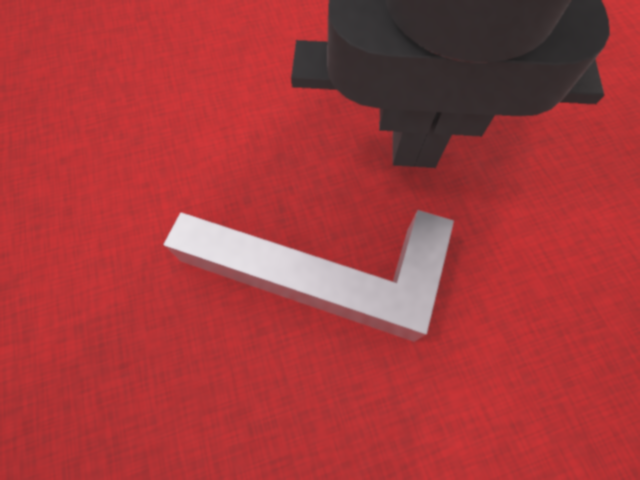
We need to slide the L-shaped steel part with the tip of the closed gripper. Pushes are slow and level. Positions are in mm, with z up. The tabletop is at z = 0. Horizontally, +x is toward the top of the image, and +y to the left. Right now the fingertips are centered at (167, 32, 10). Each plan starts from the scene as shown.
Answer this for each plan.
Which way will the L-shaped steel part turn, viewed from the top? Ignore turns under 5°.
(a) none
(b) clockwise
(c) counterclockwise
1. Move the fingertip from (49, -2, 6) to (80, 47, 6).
a
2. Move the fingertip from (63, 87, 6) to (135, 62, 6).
c
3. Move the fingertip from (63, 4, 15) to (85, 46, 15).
a
